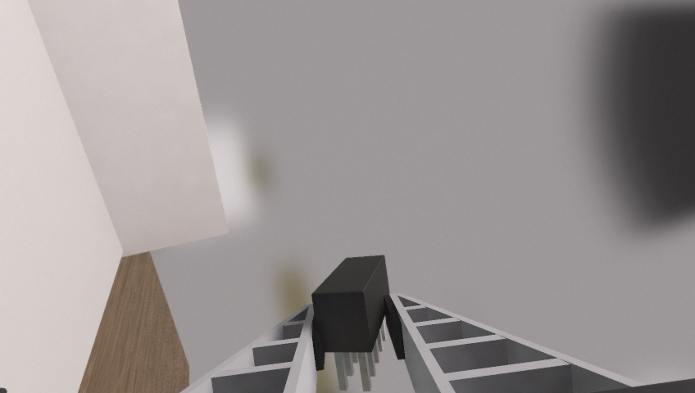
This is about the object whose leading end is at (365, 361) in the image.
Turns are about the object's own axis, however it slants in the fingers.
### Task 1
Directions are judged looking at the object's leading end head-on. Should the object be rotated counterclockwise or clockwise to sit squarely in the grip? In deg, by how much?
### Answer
17 deg clockwise
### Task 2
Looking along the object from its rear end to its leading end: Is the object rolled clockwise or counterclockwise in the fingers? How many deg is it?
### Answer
17 deg clockwise
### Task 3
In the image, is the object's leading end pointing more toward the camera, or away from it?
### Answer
Away
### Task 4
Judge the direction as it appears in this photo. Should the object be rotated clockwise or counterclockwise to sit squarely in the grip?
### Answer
Counterclockwise
